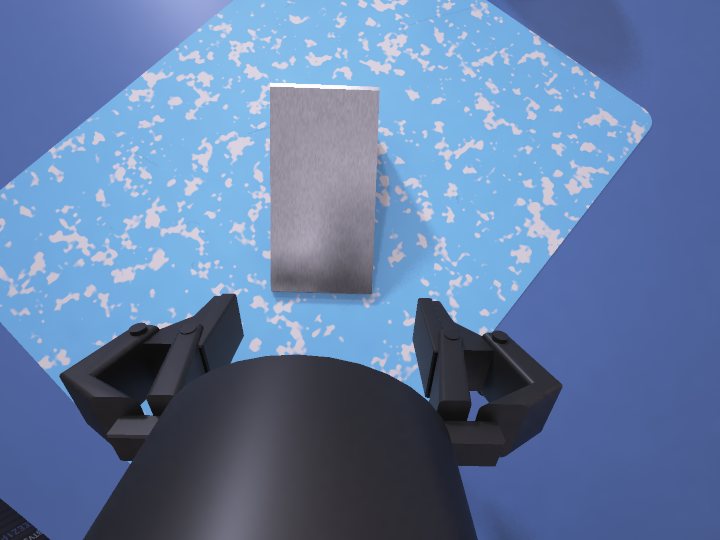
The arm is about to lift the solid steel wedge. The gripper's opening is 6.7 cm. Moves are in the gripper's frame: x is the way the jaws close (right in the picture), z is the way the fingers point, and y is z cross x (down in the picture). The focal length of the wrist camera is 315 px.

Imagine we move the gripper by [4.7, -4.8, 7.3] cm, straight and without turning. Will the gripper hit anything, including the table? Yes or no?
Yes
